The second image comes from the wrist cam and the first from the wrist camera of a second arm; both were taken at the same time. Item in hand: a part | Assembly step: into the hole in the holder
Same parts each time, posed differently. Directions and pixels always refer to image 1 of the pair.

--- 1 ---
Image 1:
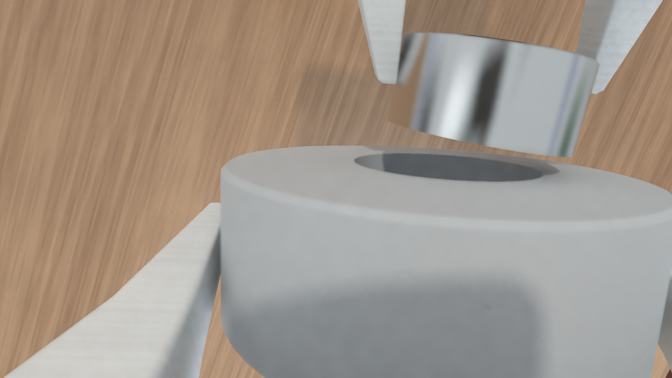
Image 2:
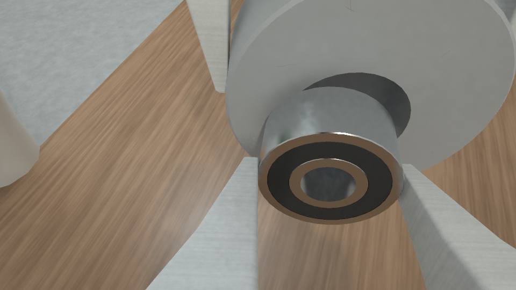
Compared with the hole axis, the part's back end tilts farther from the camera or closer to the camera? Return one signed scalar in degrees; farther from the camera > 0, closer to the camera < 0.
-1
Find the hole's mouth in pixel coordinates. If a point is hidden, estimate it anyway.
[444, 165]
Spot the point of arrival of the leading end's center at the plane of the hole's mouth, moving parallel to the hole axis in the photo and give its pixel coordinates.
[472, 165]
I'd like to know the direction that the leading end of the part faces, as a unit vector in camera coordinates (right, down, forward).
[-0.17, 0.96, 0.23]
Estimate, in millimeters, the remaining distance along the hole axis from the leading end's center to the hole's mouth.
7.9 mm

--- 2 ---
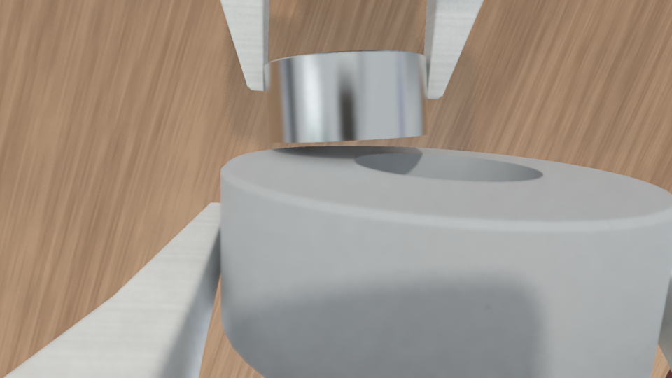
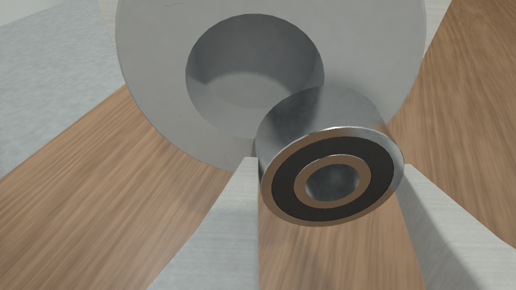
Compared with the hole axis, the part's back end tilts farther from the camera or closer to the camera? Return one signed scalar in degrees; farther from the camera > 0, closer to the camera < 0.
2
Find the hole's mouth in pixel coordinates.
[444, 165]
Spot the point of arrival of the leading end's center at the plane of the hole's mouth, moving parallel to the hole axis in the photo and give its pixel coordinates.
[347, 152]
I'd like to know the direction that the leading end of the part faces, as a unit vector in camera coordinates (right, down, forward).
[0.05, 0.99, 0.13]
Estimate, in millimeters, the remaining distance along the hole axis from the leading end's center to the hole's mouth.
4.3 mm

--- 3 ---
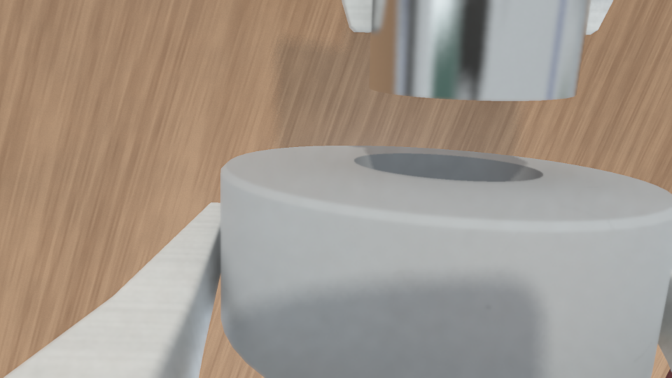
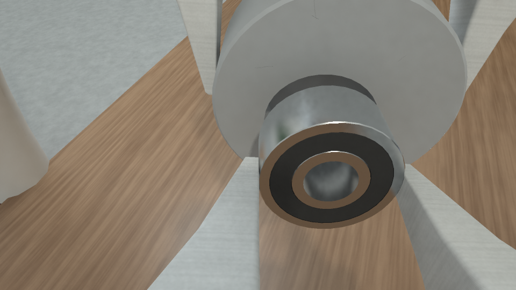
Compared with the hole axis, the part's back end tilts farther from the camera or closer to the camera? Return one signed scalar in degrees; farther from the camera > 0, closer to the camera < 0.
-6
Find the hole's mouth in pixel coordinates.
[444, 165]
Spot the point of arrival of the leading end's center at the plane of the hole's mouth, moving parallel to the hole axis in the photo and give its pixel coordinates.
[459, 169]
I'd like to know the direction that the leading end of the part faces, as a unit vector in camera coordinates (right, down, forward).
[-0.01, 0.96, 0.29]
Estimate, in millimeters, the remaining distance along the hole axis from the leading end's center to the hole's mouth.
19.3 mm

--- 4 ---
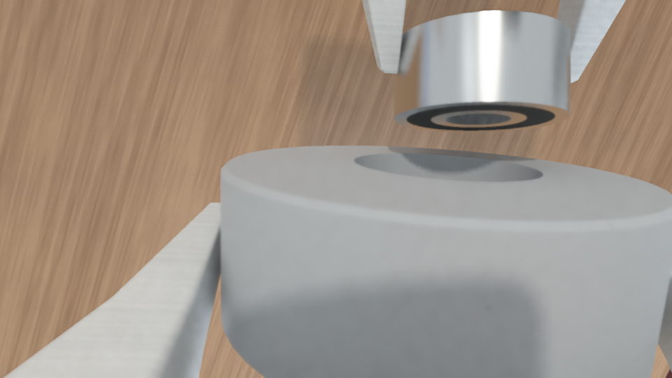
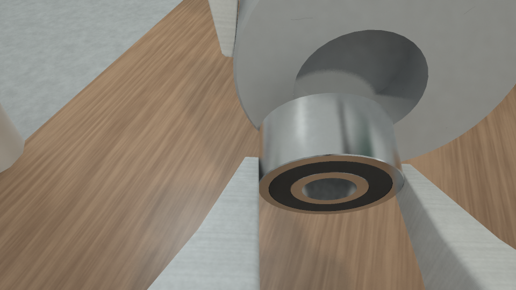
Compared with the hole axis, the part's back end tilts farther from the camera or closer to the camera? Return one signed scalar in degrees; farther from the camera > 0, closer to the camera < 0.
12
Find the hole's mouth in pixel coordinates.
[444, 165]
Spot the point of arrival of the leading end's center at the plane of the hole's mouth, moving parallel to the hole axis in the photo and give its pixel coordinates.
[473, 160]
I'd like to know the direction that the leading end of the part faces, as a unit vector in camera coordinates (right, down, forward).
[-0.03, 1.00, -0.04]
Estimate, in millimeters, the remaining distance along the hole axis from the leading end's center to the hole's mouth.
11.6 mm
